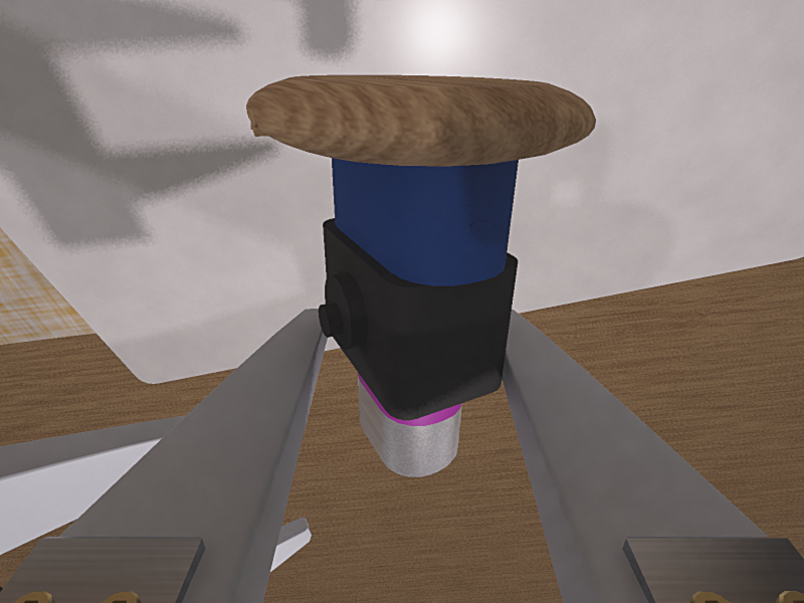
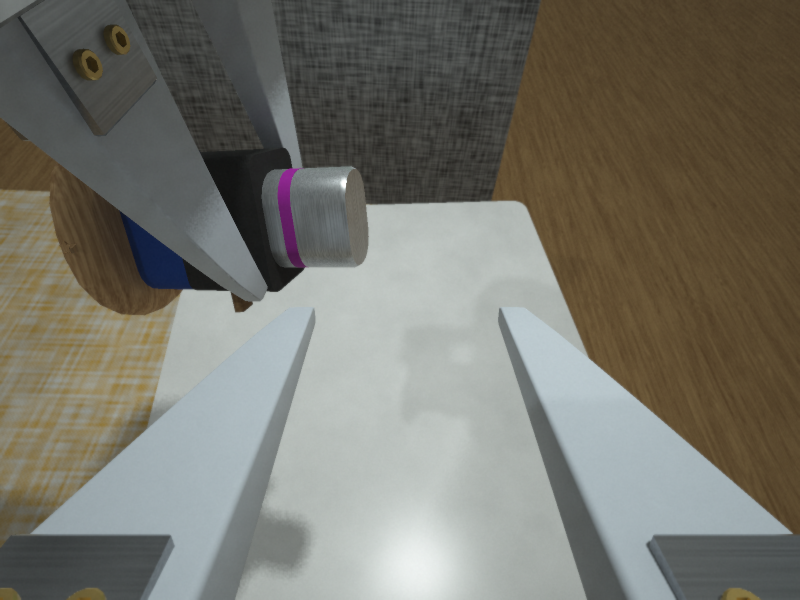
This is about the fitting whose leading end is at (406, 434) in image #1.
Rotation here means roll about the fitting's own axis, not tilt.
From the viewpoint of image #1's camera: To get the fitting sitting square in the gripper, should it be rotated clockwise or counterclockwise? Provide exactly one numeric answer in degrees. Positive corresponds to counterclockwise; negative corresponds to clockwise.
-28

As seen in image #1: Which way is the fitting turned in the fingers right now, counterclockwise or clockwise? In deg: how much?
Counterclockwise, 28°

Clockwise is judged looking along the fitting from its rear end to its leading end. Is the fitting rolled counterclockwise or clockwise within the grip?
Counterclockwise

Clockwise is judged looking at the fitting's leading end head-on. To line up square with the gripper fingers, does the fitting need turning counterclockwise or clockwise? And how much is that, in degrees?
Counterclockwise, 28°
